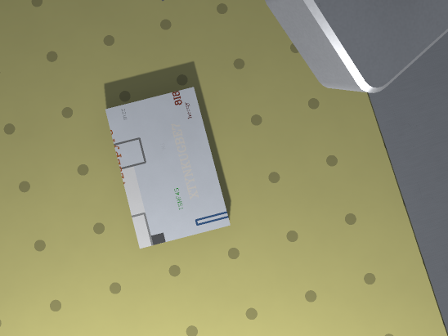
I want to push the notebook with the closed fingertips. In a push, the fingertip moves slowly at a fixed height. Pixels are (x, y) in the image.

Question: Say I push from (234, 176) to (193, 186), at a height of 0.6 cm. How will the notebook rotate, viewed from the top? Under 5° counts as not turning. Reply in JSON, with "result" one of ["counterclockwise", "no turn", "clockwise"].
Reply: {"result": "clockwise"}
